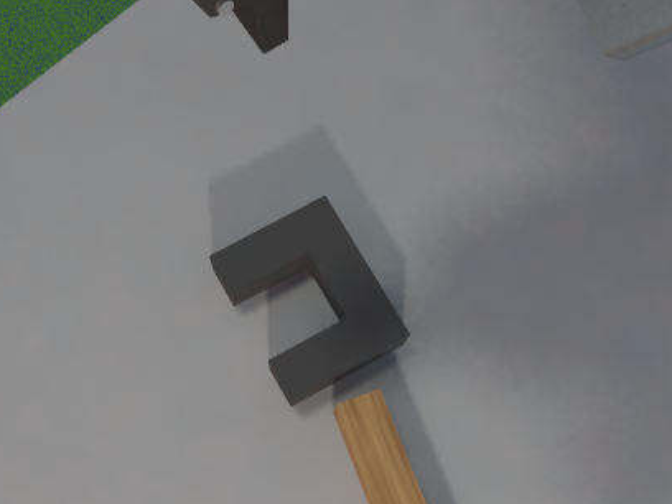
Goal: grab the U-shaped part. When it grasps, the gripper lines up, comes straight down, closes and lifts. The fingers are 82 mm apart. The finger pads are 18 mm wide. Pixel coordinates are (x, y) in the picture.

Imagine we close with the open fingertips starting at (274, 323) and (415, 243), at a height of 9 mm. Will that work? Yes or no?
Yes
